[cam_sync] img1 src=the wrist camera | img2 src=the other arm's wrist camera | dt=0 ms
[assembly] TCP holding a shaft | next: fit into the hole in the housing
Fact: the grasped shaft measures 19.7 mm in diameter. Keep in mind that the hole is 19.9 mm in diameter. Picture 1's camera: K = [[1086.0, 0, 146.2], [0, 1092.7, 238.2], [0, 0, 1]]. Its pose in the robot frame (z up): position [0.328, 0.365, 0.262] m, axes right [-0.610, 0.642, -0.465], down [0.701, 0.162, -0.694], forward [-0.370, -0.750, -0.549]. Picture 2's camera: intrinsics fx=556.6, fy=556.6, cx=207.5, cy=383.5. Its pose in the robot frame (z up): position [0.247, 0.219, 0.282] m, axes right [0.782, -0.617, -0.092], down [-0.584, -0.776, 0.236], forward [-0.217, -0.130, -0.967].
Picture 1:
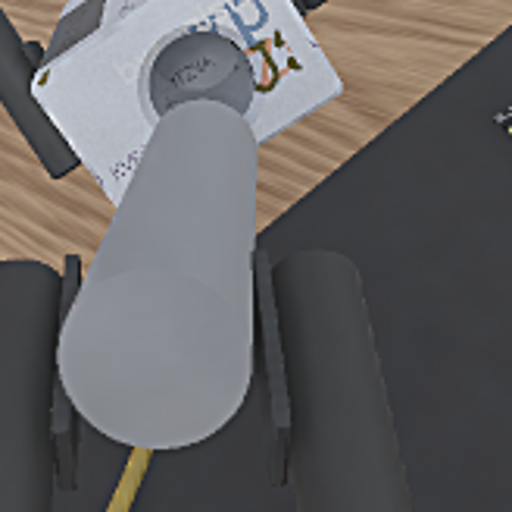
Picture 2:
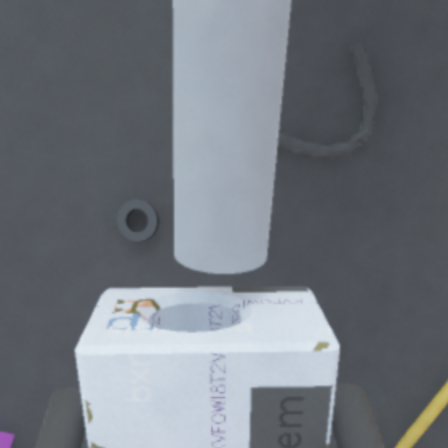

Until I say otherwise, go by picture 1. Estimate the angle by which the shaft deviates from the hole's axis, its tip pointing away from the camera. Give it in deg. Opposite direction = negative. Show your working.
If it were straight, the shaft would be seen about 18° from end-on
It's seen about 14° from end-on
Its rear end leans 18 - 14 = 4° nearer to the camera, so its tip points further from the camera
Answer: 4

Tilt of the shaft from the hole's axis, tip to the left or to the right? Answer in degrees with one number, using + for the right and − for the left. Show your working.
Tip at (202, 154)
50 mm back along its center line: (182, 239)
If it were straight, that would be at (218, 264)
The difference has a component of 31.5 px to the left
At about 7.33 px/mm, that's 31.5 / 7.33 = 4.3 mm
Its rear end leans asin(4.3 / 50) = 5° that way, so its tip points to the right
Answer: 5

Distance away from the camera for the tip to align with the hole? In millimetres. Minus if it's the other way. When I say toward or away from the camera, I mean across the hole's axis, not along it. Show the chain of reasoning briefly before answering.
Picture 1: tip at (202, 154), hole at (202, 87)
Picture 2: tip at (220, 254), hole at (194, 310)
Let g be the gap along the axis, d the offset away from picture 1's camera, and s the offset to the right in picture 1
s ≈ -1.8 mm
In picture 1 it looks 11.5 mm out along the axis: 0.25 g + 0.97 d + 0.02 s = 11.5
In picture 2 it looks 11.6 mm out along the axis: 0.94 g + 0.32 d + 0.15 s = 11.6
Solving: g = 9.4 mm, d = 9.5 mm
Answer: -9.5

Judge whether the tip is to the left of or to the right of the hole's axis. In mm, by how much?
left, 1.8 mm
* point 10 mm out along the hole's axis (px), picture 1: (204, 101)
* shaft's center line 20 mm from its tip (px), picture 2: (224, 156)
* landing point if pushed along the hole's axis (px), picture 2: (220, 296)
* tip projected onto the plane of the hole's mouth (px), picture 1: (200, 138)

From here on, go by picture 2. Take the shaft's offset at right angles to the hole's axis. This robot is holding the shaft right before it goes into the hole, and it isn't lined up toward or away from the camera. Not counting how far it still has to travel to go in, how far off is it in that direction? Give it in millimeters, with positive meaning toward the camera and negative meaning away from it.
-8.0 mm
